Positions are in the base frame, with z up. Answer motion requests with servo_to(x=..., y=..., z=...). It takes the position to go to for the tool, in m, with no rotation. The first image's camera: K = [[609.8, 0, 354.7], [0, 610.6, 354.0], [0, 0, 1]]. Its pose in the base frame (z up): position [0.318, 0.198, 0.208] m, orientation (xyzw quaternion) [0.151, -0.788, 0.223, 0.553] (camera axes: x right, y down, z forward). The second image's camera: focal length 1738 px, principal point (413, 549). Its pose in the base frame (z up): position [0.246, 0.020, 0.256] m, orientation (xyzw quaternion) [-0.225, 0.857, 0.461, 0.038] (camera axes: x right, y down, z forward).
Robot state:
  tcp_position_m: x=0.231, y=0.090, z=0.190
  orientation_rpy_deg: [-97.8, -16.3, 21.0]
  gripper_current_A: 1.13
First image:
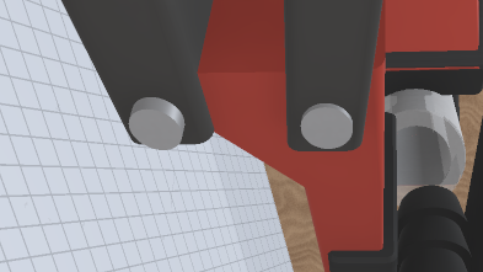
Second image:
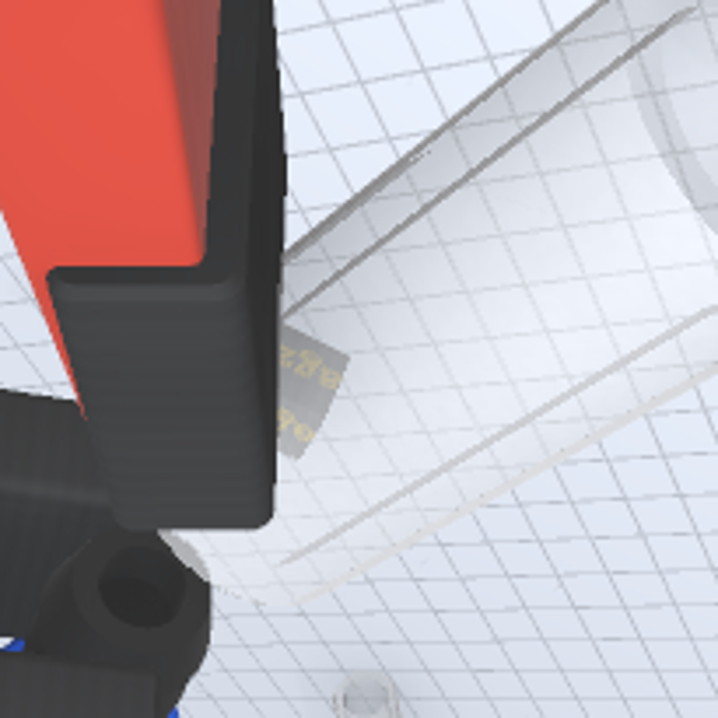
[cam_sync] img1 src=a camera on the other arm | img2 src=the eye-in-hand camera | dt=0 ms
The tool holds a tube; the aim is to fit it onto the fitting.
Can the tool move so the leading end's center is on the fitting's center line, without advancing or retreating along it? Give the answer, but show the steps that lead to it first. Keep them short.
Now at x=0.231, y=0.090, z=0.190
Move by x=0.003, y=0.000, z=0.003
x: 0.231 + 0.003 = 0.234
y: 0.090 + 0.000 = 0.090
z: 0.190 + 0.003 = 0.193
Final answer: servo_to(x=0.234, y=0.090, z=0.193)
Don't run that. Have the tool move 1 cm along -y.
servo_to(x=0.231, y=0.080, z=0.190)
